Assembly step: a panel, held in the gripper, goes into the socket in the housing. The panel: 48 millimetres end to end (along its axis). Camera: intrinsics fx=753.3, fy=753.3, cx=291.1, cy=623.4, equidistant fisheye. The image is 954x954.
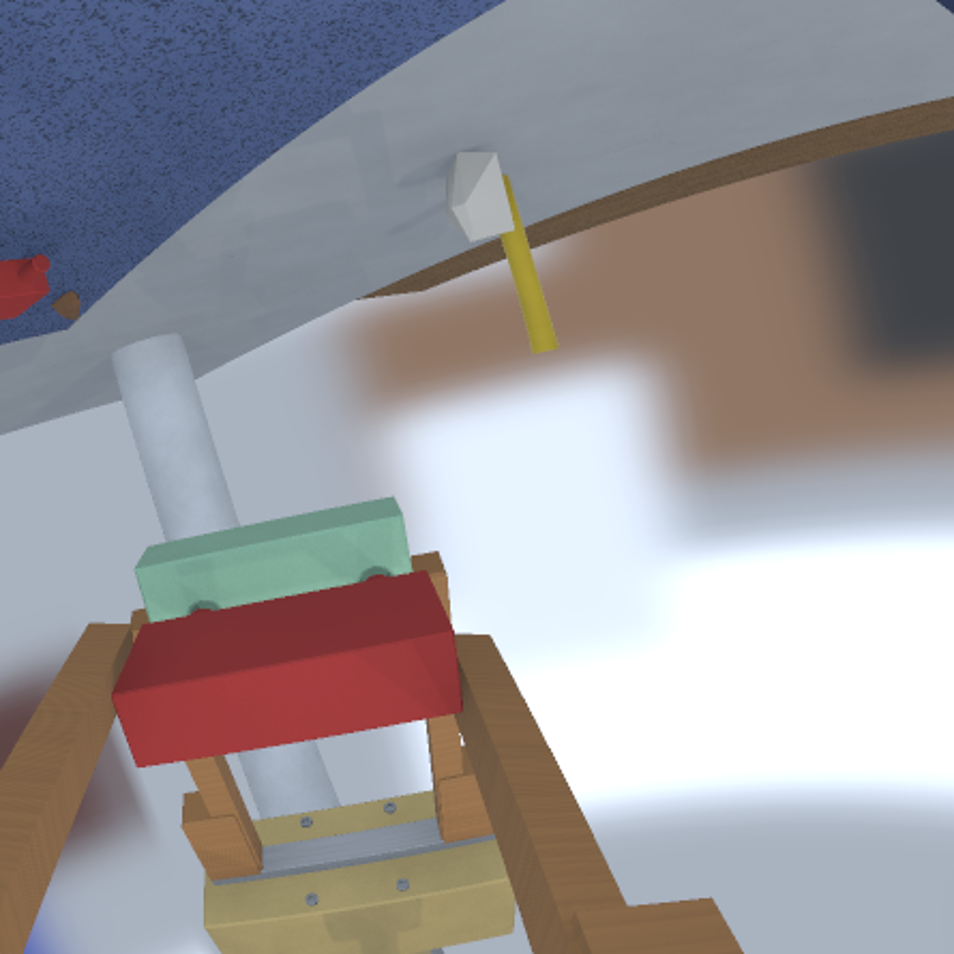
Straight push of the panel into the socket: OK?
Yes. It's lined up and straight, so slide it straight in.
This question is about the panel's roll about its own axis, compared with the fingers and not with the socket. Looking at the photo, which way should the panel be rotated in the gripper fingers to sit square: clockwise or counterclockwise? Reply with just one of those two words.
clockwise
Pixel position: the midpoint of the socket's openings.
(290, 603)
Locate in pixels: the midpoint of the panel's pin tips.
(290, 606)
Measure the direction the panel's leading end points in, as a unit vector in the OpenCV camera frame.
[0.01, -0.40, 0.92]
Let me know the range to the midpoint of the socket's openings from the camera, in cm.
18.7 cm
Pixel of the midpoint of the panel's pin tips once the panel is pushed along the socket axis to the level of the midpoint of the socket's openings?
(290, 602)
